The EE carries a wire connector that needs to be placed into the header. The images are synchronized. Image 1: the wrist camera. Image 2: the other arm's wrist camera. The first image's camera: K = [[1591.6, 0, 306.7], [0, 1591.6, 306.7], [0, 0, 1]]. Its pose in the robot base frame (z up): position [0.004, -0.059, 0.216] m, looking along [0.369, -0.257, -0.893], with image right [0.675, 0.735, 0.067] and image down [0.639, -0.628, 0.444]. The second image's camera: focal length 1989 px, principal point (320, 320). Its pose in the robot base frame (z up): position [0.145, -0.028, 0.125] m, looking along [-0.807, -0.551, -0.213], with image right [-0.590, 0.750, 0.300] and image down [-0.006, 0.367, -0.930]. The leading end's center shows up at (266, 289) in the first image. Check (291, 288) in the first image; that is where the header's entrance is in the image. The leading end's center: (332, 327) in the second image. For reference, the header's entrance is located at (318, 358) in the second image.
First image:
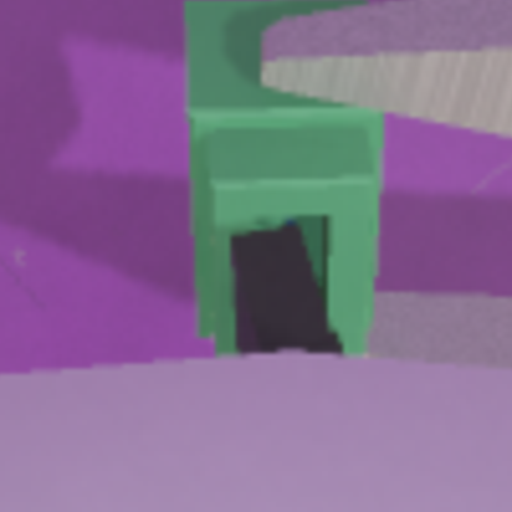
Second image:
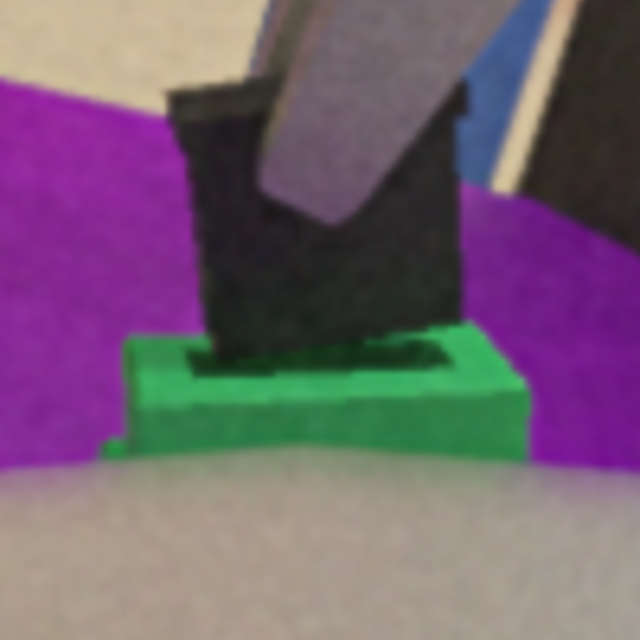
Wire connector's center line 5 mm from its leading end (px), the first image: (279, 336)
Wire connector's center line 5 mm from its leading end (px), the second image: (327, 250)
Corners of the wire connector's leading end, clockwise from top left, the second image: (202, 326), (442, 290), (465, 327), (216, 365)
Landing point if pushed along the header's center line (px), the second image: (332, 347)
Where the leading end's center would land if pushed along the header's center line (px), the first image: (265, 279)
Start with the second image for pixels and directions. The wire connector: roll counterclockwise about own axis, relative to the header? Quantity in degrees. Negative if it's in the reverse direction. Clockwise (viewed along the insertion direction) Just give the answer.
2.0
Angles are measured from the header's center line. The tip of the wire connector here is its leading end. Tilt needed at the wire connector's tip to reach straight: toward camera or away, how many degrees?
Toward, 9.7°
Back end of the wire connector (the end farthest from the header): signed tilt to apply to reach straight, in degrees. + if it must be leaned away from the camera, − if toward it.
9.7°
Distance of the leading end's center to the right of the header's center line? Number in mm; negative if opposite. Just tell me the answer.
0.8
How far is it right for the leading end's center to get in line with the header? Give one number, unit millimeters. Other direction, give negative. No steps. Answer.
-0.8
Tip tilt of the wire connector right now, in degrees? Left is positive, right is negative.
-4.4°
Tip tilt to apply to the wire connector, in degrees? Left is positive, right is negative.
+4.4°
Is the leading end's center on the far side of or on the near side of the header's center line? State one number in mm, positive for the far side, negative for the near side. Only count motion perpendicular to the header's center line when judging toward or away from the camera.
2.3
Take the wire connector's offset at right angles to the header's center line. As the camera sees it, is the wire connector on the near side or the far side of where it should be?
the far side
